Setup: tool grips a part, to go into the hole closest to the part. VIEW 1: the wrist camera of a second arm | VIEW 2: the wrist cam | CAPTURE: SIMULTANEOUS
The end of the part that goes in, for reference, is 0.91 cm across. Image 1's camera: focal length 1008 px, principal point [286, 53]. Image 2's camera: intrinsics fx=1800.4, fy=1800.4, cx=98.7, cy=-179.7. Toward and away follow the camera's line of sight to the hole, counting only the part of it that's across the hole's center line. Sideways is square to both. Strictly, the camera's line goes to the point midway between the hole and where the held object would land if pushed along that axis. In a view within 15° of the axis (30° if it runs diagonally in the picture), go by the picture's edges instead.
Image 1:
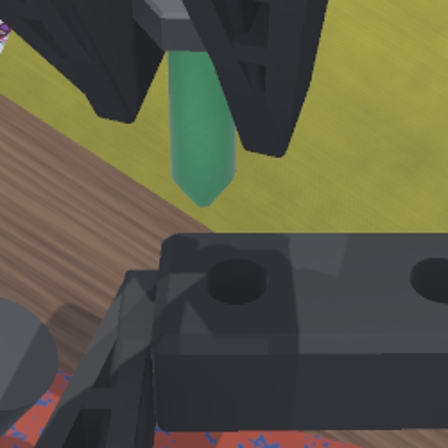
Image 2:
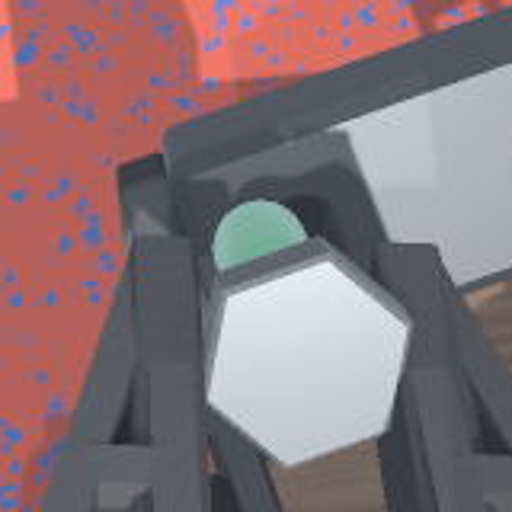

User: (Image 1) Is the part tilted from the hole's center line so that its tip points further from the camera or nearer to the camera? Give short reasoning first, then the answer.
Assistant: If it were straight, the part would be seen about 50° from end-on
It's seen about 48° from end-on
Its rear end leans 50 - 48 = 2° nearer to the camera, so its tip points further from the camera
Answer: Further
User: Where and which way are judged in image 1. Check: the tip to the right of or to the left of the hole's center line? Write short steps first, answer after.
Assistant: Tip at [203, 200], hole at [236, 280]
Gap along the axis ≈ 10.2 mm
Pushed straight in, it lands at [204, 253]
Its miss has a component of 31.5 px to the left
Scale that way ≈ 6.77 px/mm
Offset = 31.5 / 6.77 = 4.7 mm
Answer: Left
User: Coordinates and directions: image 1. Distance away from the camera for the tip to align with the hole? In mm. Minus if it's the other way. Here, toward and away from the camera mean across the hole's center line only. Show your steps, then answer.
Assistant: Image 1: tip at [203, 200], hole at [236, 280]
Image 2: tip at [253, 229], hole at [305, 239]
Let g be the gap along the axis, d the offset away from image 1's camera, and s the offset to the right in image 1
s ≈ -4.6 mm
In image 1 it looks 11.4 mm out along the axis: 0.72 g + 0.69 d + 0.01 s = 11.4
In image 2 it looks -2.9 mm out along the axis: 0.29 g - 0.96 d + 0.04 s = -2.9
Solving: g = 10.2 mm, d = 5.9 mm
Answer: -5.9
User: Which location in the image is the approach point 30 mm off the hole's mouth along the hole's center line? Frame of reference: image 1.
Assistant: [236, 111]
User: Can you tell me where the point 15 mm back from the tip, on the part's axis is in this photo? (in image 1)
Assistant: [202, 118]
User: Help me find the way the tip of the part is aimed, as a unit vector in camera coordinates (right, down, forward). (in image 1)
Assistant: [-0.04, 0.84, 0.55]
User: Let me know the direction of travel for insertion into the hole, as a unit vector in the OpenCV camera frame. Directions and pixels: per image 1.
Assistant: [-0.02, 0.85, 0.52]
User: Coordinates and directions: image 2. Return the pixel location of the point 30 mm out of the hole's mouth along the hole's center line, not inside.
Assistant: [346, 331]
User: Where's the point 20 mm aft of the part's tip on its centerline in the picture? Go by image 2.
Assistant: [280, 296]
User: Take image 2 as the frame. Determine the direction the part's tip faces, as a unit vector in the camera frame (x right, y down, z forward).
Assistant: [-0.04, -0.07, 1.00]
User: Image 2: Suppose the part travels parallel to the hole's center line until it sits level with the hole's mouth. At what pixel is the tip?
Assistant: [243, 203]
